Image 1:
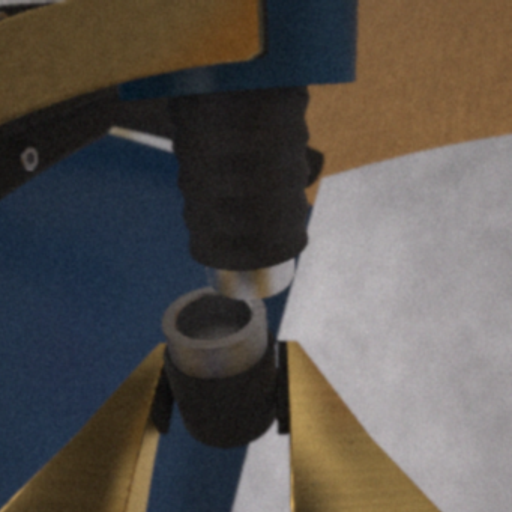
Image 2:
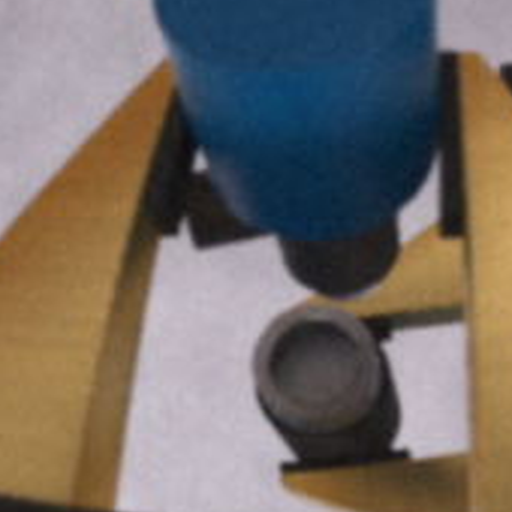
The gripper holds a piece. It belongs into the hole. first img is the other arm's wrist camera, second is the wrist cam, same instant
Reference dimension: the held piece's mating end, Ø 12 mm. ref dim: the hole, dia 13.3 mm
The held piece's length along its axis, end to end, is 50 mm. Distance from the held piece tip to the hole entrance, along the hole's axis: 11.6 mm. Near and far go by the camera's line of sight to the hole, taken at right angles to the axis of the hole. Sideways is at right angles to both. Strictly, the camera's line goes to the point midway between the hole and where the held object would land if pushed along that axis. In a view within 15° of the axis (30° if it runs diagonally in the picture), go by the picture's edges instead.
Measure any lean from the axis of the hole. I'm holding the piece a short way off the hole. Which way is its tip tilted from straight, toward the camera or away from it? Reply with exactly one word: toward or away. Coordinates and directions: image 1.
away

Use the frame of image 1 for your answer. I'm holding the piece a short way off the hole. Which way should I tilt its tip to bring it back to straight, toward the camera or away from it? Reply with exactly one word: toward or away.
toward
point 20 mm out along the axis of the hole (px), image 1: (197, 204)

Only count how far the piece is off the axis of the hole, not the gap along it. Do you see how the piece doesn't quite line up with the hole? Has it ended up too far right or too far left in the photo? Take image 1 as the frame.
It's ended up too far right.
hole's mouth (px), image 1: (213, 313)
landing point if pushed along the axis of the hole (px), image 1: (256, 339)
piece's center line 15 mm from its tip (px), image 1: (242, 171)
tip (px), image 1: (251, 275)

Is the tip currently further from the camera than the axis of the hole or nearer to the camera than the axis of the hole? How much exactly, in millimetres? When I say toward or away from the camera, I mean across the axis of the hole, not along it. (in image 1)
nearer, 8 mm

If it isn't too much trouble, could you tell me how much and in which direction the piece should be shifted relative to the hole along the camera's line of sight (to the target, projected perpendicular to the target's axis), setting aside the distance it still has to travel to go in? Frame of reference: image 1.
8 mm away from the camera
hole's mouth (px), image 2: (312, 359)
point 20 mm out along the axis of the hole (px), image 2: (282, 293)
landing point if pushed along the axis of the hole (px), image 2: (356, 304)
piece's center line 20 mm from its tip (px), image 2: (327, 176)
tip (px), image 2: (344, 265)

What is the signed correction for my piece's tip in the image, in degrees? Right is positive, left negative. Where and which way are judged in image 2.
3°

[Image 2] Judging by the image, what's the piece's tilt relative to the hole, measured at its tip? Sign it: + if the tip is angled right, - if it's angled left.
-3°
